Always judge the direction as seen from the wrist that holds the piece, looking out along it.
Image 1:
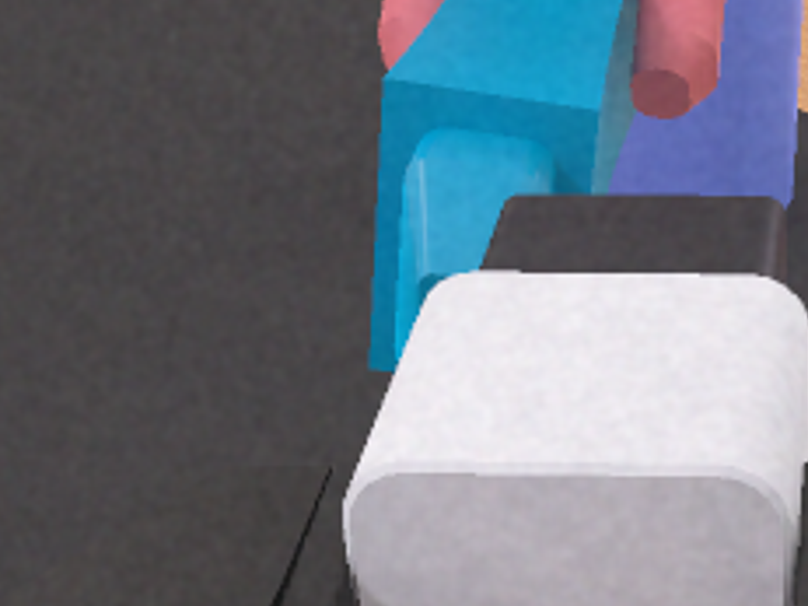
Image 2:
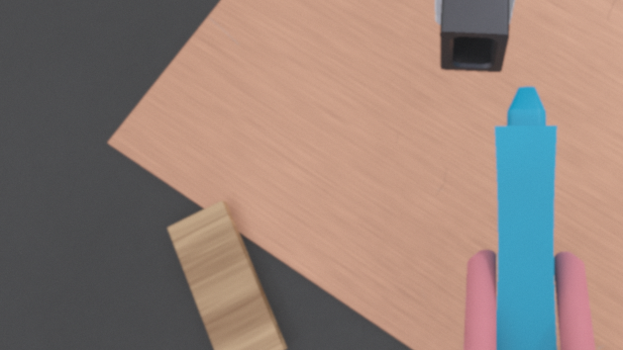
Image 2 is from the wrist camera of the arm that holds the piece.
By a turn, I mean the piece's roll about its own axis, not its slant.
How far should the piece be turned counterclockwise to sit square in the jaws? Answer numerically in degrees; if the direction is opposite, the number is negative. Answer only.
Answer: -5.8
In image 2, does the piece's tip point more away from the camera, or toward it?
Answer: Away
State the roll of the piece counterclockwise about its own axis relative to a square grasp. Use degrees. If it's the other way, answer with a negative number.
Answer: 5.8
